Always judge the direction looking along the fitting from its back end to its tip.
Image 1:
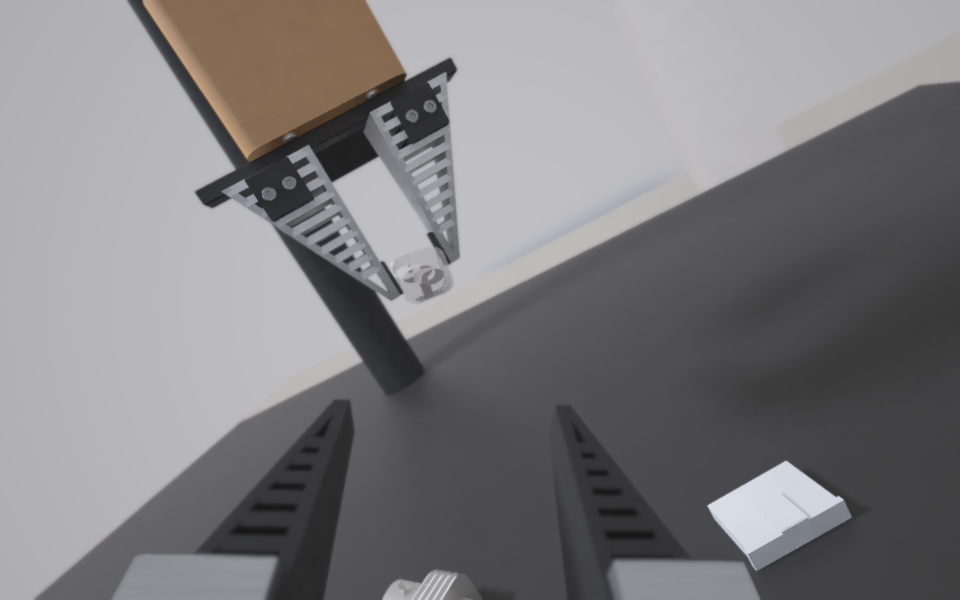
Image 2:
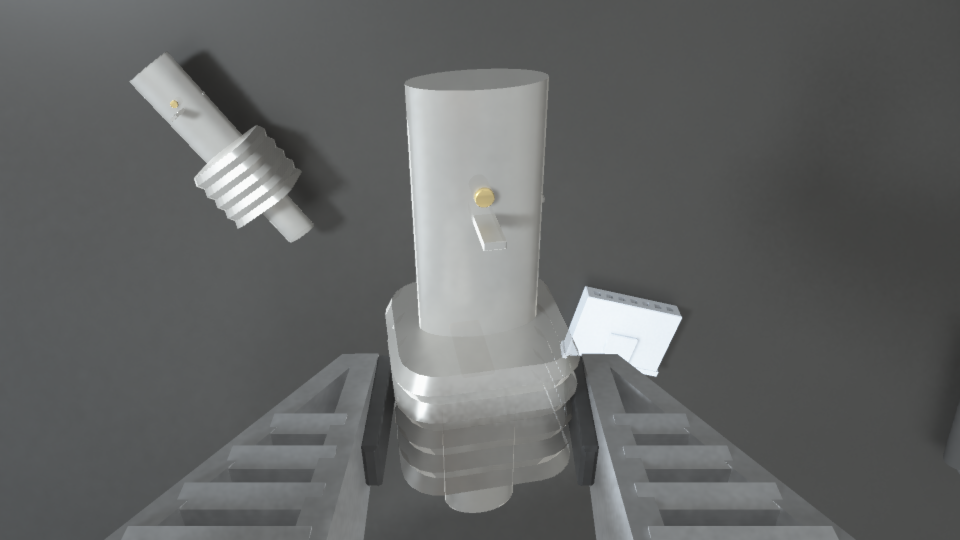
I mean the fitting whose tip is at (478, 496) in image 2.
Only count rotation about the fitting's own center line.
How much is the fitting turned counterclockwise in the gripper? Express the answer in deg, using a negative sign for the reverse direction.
11

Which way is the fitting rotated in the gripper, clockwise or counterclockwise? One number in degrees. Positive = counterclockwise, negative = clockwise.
11
